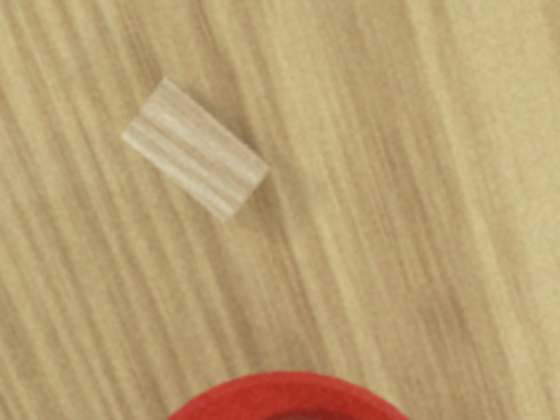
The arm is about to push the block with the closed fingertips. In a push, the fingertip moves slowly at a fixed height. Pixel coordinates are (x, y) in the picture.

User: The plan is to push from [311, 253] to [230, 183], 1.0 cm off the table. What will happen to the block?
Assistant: It slides along with almost no turn.
